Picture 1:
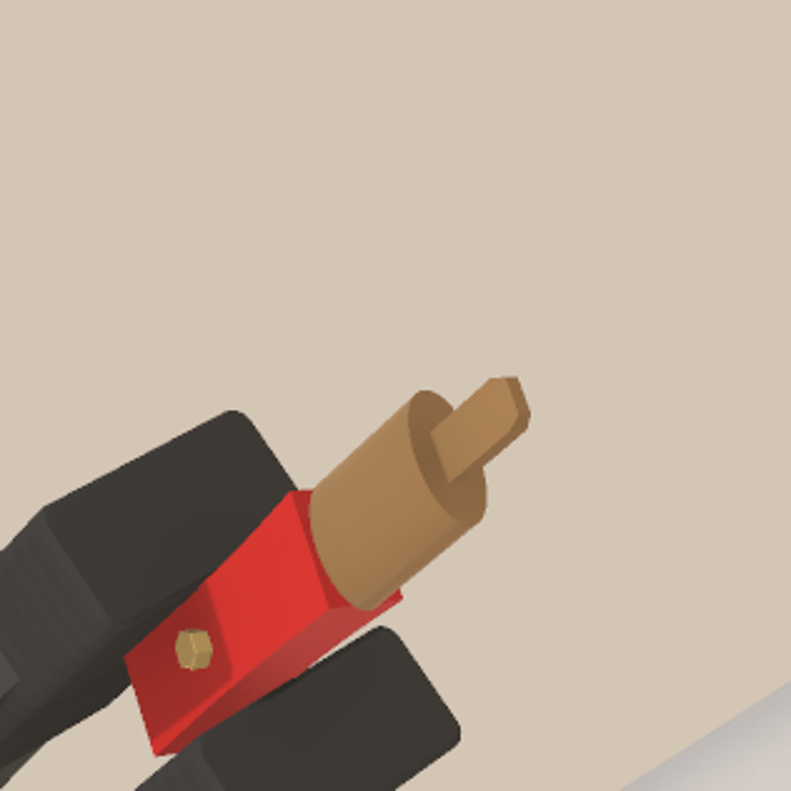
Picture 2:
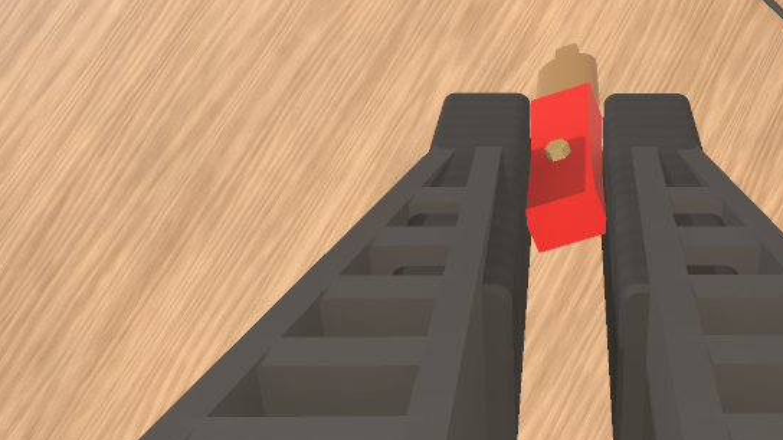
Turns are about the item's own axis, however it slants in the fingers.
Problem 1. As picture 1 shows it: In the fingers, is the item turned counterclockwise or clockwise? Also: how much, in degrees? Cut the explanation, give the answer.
20 degrees clockwise
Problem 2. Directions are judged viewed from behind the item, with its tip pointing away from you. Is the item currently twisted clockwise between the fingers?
No
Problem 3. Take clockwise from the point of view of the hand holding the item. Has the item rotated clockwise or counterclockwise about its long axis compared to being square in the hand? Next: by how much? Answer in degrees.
20 degrees counterclockwise
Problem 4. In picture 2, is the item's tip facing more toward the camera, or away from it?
Away
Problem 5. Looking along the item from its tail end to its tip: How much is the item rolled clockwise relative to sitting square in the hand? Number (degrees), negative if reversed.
-20
